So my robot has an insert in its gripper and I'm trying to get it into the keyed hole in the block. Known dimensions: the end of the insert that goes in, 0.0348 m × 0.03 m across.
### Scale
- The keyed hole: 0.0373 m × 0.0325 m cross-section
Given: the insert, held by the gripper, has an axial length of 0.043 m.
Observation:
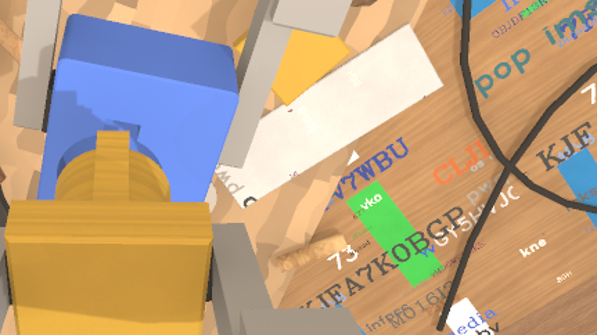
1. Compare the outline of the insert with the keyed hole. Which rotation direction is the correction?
Clockwise

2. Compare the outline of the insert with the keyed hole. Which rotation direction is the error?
Counterclockwise

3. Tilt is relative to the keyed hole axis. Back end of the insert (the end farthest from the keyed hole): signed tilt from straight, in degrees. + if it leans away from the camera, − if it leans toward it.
-2°

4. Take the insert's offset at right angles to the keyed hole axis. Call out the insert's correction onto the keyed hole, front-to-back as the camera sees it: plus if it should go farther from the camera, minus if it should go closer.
+17 mm

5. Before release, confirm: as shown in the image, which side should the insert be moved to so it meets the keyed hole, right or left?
Left

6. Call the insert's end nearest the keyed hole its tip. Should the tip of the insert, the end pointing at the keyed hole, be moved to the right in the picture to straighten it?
Yes

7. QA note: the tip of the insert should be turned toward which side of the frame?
Right

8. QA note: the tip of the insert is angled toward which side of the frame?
Left
